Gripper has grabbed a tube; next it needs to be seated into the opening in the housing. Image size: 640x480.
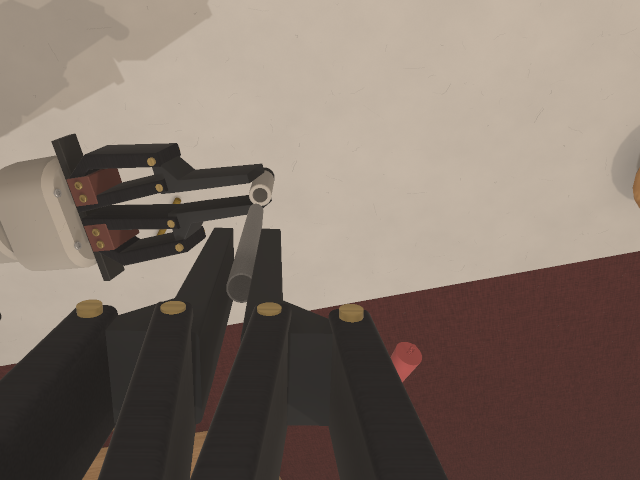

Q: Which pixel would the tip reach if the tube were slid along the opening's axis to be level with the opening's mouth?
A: (260, 194)
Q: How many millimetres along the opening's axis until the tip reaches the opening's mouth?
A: 28.7 mm
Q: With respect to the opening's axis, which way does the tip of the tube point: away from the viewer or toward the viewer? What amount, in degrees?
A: away, 11.2 deg
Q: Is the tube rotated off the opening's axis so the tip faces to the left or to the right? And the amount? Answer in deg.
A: left, 0.4 deg
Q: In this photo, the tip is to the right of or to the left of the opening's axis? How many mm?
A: left, 0.1 mm
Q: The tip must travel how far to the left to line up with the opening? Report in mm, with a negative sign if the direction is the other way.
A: -0.1
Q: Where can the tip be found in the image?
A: (256, 210)
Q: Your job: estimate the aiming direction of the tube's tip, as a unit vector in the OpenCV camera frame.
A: [-0.08, -0.16, 0.98]
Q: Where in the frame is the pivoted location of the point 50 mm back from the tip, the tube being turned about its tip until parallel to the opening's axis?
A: (247, 247)
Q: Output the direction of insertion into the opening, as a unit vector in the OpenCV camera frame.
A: [-0.02, -0.34, 0.94]
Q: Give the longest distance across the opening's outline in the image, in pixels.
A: 15 px
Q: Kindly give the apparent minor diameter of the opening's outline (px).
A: 14 px
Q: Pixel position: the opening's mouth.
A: (260, 195)
